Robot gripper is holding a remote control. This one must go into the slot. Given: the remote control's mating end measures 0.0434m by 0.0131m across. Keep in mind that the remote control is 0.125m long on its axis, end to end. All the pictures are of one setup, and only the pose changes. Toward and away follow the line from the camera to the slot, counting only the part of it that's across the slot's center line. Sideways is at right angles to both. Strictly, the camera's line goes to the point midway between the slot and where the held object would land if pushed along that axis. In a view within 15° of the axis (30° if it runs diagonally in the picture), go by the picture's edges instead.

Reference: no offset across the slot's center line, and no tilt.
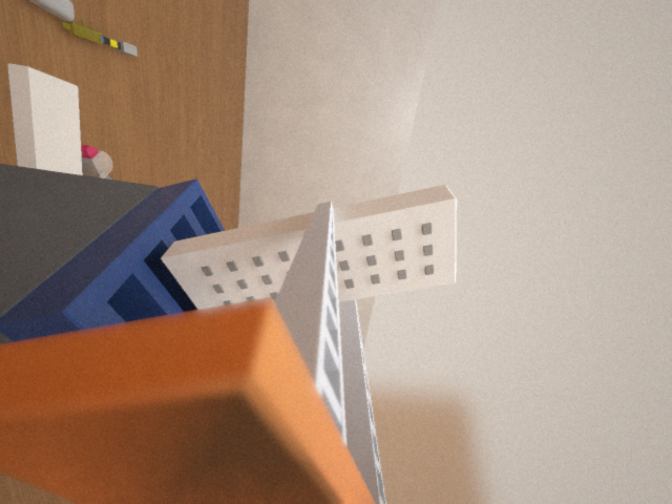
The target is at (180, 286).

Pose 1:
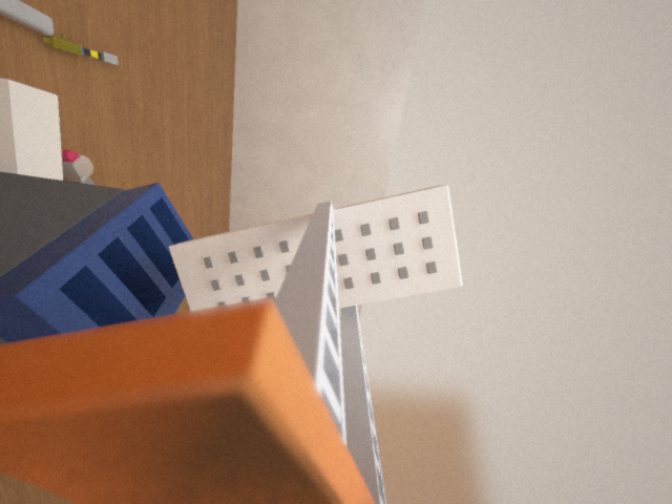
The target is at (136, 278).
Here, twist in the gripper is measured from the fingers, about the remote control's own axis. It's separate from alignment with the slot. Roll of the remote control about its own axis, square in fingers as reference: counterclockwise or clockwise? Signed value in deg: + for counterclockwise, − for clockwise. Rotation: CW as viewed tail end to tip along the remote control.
-24
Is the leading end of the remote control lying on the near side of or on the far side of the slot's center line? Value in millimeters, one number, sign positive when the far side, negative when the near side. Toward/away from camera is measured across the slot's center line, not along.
-15.2
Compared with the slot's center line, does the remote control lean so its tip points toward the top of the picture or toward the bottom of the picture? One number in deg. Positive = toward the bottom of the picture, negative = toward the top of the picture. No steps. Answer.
+1
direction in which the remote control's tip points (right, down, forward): [-0.97, 0.20, 0.12]

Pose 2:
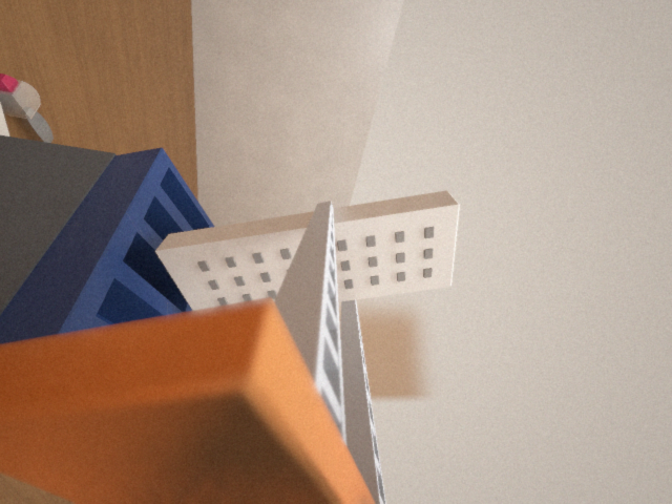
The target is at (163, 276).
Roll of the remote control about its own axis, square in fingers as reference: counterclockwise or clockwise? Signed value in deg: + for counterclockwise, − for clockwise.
0
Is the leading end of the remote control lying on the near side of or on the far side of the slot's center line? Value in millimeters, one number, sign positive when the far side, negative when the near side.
-2.7
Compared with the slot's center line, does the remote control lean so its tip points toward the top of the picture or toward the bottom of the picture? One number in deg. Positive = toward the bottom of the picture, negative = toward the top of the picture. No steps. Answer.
0
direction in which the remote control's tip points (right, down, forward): [-0.99, 0.15, 0.06]

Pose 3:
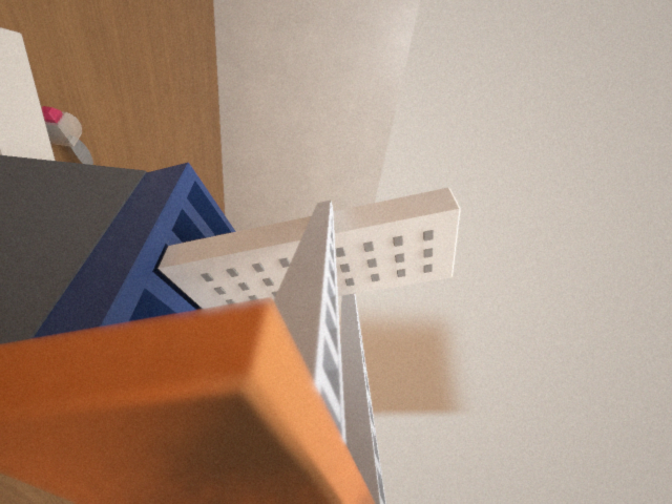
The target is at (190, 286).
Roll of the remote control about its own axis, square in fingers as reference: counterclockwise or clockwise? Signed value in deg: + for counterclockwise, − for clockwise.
+13
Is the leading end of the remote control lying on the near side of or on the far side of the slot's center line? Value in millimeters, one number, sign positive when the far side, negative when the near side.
-0.2
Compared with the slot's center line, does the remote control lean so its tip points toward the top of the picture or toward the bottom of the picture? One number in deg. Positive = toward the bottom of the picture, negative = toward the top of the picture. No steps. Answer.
0
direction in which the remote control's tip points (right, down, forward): [-0.97, 0.18, 0.13]

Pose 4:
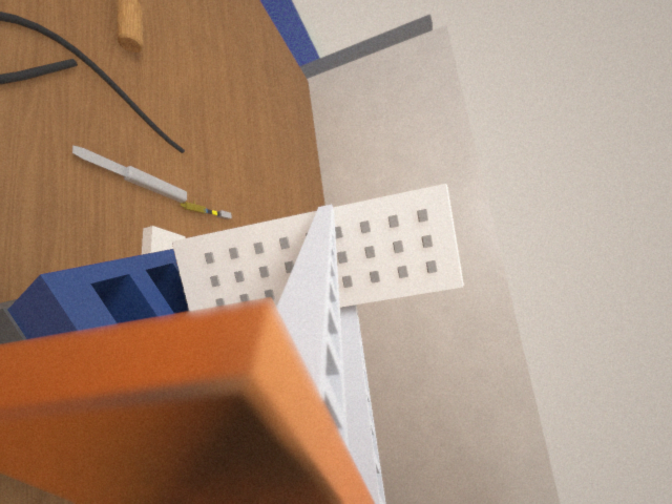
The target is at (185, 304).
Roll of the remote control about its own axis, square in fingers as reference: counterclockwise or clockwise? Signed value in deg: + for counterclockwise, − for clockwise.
-30
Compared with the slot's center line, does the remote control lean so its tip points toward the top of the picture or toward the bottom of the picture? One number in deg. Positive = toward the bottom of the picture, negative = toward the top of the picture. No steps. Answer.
-25
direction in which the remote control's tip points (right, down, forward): [-0.97, 0.18, 0.13]

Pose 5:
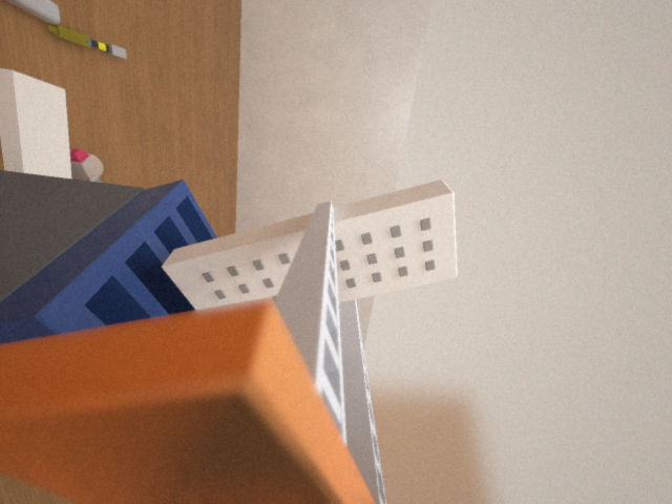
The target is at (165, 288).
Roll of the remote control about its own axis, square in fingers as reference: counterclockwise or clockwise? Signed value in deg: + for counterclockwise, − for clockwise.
0
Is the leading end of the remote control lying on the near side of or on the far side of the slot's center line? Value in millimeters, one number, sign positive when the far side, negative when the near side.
+2.9
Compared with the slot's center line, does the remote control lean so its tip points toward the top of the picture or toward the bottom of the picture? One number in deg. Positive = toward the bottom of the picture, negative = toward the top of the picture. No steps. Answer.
+2
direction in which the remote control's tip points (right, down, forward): [-0.96, 0.23, 0.13]
